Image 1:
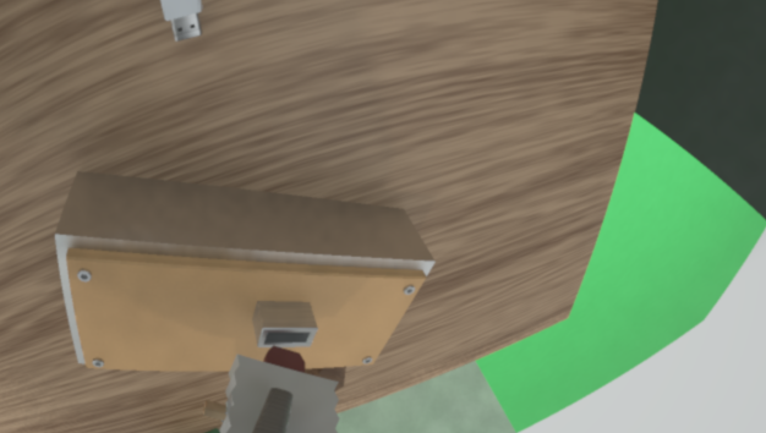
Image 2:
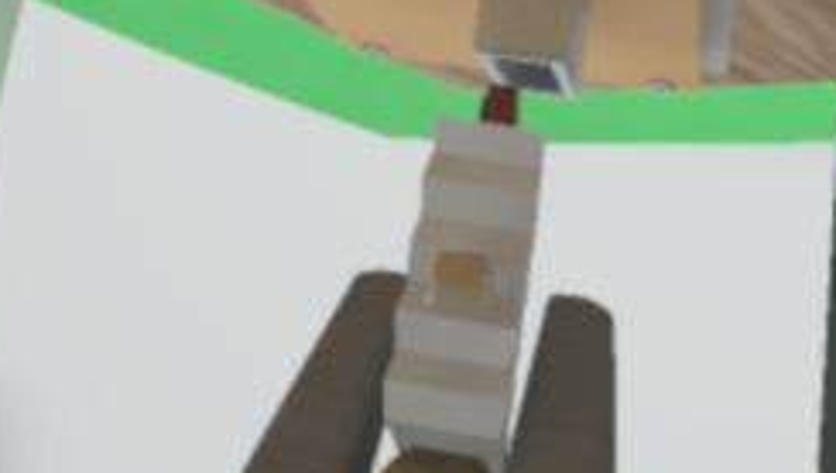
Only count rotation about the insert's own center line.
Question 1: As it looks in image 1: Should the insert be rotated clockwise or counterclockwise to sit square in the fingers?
Counterclockwise
